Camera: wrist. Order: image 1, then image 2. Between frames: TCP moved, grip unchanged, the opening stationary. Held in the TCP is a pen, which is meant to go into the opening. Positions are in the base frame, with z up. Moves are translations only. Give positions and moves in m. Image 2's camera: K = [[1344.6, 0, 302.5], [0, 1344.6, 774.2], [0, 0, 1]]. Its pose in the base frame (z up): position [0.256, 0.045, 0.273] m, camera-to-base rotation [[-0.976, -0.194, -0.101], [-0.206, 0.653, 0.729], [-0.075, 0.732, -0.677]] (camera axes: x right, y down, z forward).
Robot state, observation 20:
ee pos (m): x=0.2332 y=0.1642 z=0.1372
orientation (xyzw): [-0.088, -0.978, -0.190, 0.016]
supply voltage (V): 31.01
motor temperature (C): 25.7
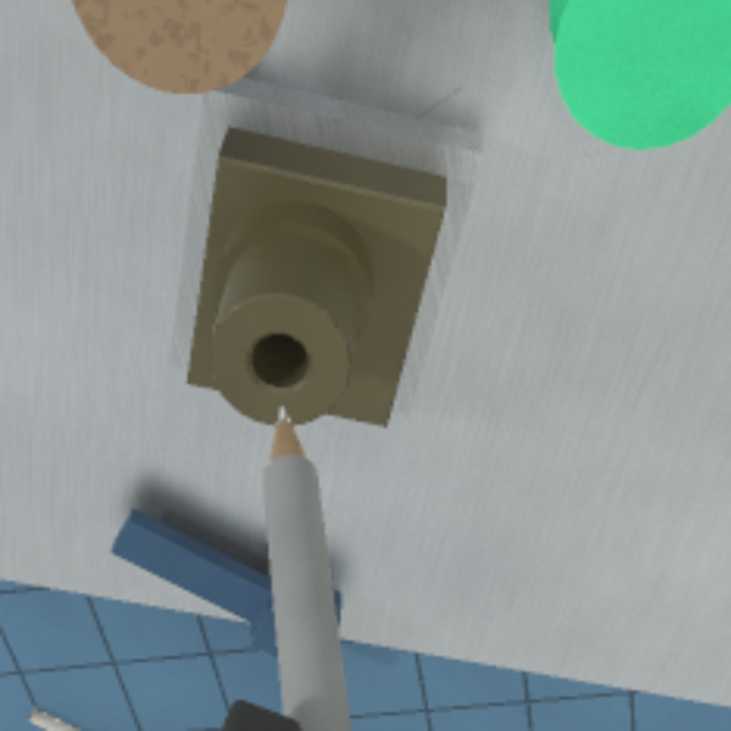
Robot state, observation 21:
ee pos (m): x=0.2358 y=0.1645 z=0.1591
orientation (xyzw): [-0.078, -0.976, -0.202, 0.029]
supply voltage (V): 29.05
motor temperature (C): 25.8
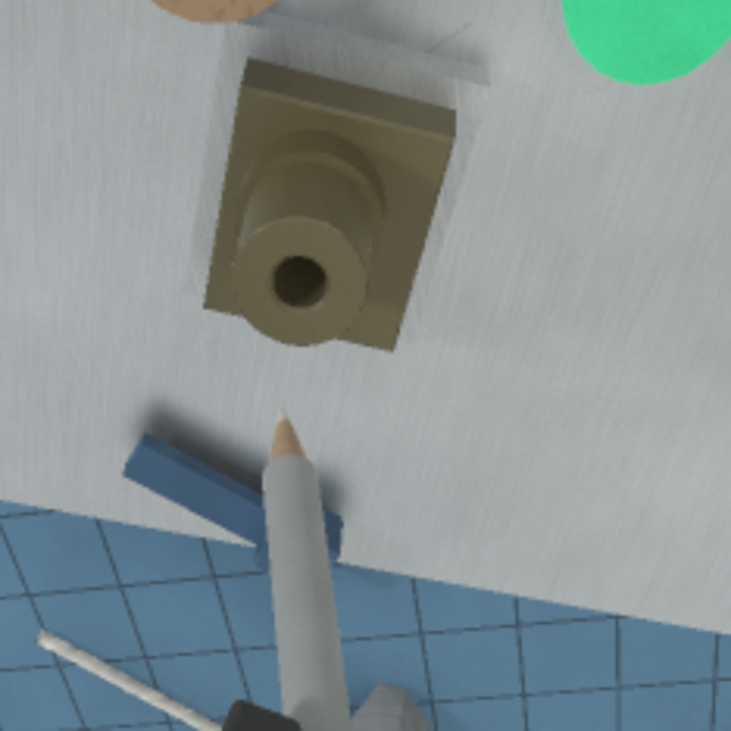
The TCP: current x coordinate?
0.2358

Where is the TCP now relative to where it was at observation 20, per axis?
x=0.0026 y=0.0003 z=0.0219
